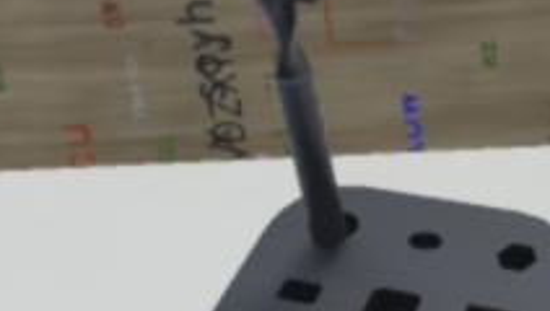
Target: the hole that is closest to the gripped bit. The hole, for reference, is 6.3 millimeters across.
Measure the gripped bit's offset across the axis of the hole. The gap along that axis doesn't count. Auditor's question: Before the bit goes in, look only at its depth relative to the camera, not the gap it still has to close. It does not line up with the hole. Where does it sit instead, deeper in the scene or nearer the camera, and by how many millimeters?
Nearer the camera, 2 mm

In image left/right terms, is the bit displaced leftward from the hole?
Yes
